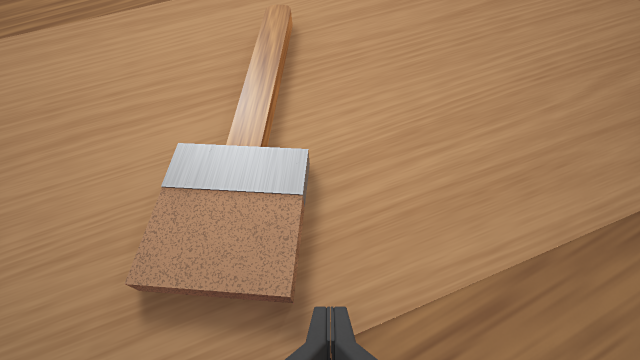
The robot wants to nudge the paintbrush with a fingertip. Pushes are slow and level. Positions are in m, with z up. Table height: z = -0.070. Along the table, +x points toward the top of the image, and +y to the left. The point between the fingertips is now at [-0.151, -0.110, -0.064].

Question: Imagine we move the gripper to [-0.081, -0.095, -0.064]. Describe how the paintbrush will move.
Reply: It slides along with almost no turn.

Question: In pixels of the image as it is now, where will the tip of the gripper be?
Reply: [297, 169]
